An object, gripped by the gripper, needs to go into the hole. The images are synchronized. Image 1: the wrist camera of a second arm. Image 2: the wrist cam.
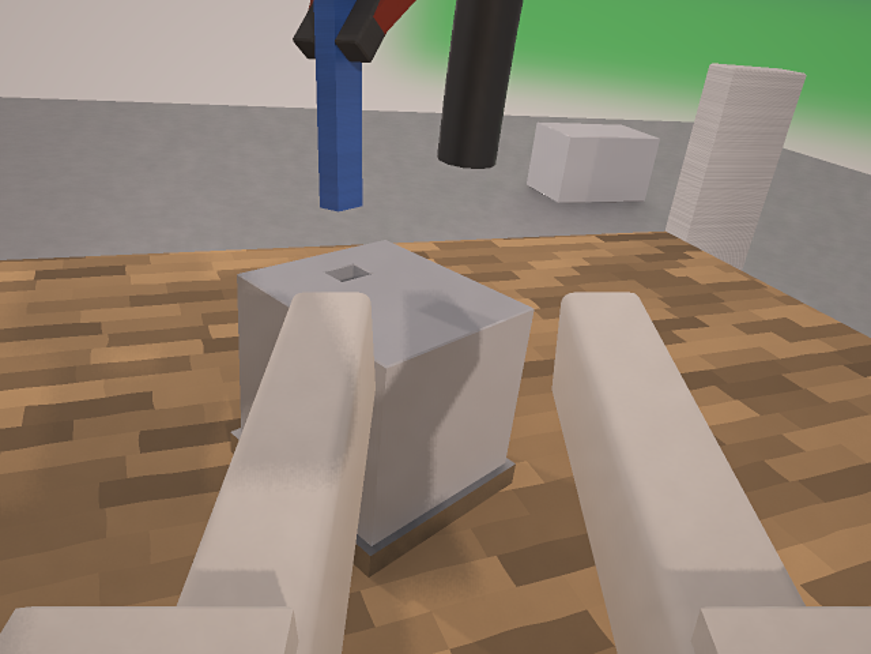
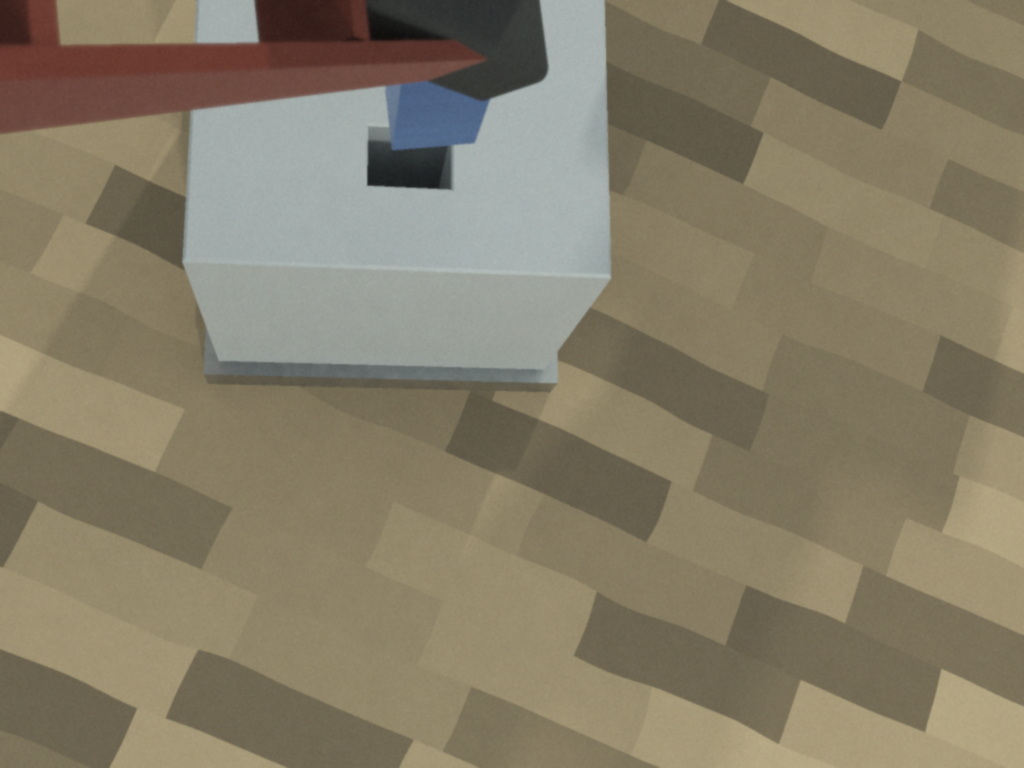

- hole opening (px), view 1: (348, 272)
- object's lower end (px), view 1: (341, 206)
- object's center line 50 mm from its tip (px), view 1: (338, 18)
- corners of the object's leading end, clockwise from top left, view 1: (319, 207), (344, 202), (362, 206), (338, 211)
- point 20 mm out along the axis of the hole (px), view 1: (351, 208)
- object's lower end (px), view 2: (430, 117)
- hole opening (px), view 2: (409, 157)
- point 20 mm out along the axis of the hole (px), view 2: (419, 93)
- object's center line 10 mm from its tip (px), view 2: (436, 89)
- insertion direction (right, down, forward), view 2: [-0.14, 0.21, 0.97]
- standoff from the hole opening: 0.020 m
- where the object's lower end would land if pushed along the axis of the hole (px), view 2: (418, 178)
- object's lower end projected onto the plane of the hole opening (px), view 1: (338, 269)

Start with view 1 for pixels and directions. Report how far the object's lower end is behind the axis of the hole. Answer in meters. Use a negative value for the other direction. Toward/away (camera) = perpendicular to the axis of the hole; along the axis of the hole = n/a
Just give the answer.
0.002

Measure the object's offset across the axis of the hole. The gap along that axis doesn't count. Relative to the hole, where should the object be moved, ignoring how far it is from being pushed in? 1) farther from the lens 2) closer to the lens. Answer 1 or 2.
2

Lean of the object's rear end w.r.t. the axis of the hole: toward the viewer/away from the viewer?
away

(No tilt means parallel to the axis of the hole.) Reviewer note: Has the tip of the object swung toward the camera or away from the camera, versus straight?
The tip has swung 5° toward the camera.

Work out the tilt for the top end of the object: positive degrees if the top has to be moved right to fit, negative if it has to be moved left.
+4°

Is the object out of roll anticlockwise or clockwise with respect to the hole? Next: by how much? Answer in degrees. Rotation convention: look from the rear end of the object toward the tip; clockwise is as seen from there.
anticlockwise, 8°

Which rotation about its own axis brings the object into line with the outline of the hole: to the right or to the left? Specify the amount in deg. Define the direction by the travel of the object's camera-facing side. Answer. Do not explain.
left, 8°

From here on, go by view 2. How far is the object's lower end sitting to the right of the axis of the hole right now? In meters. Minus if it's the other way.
0.002

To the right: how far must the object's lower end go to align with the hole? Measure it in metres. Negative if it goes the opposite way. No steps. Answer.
-0.002

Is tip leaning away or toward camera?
away

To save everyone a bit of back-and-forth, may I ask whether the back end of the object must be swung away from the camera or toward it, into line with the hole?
Away
